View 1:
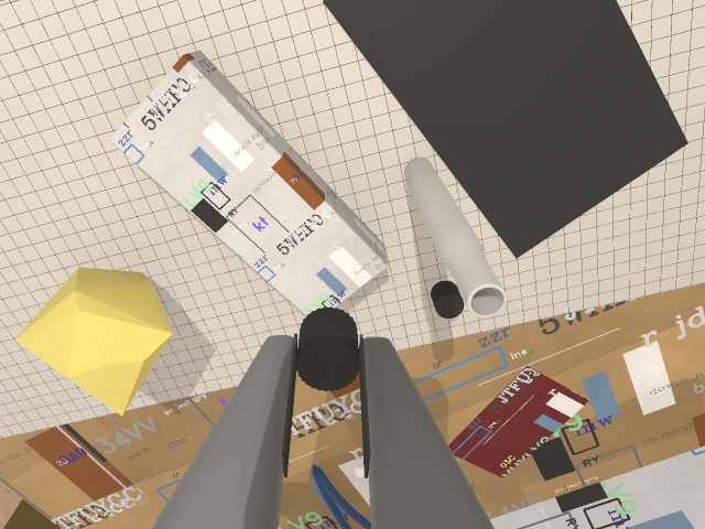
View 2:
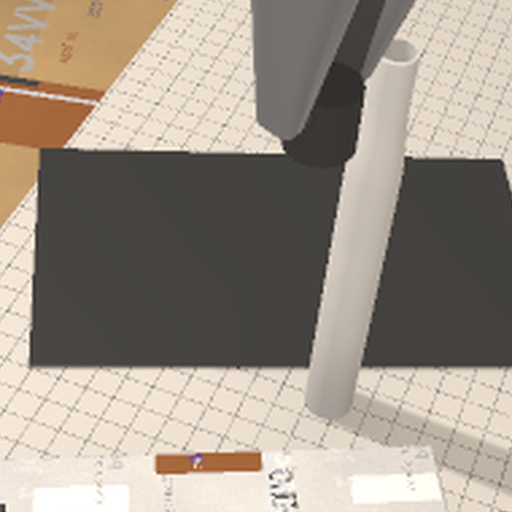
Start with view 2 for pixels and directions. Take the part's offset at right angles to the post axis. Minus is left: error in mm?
-13.4 mm
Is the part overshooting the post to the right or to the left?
left
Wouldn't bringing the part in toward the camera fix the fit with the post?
No
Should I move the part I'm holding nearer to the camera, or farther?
I should move it farther.
